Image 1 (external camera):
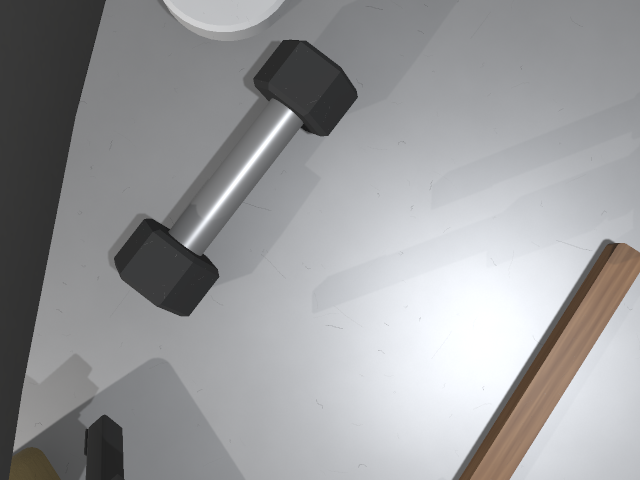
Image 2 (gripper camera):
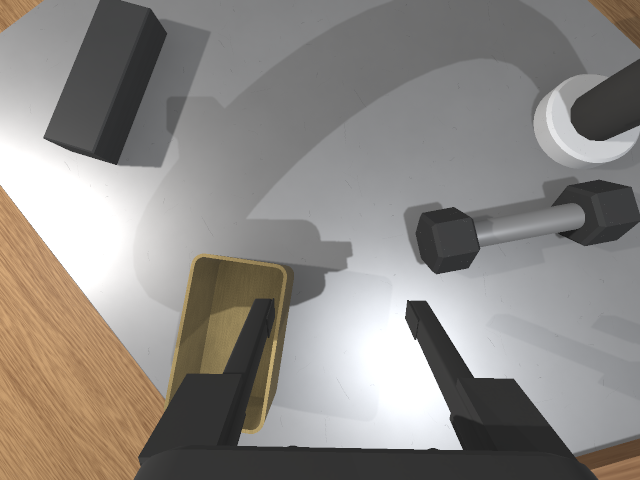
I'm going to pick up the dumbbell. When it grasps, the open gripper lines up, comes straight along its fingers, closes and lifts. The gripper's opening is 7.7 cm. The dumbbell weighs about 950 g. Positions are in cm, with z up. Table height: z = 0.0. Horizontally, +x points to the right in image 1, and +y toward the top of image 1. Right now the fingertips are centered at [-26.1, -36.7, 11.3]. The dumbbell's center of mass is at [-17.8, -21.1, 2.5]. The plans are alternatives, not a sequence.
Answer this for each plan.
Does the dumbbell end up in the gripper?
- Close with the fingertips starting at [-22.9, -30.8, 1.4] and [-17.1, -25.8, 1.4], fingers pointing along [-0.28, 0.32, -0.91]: No.
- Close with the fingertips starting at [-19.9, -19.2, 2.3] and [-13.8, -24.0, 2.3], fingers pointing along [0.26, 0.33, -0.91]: Yes.
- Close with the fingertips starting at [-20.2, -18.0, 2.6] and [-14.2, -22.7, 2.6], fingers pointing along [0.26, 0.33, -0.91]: Yes.
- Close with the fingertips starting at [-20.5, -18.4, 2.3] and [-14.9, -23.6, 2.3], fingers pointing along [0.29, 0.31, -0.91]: Yes.
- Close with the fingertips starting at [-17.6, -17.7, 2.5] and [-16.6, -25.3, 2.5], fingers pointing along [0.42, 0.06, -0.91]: No.
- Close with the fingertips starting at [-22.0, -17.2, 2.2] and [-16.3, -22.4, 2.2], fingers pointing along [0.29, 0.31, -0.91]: Yes.
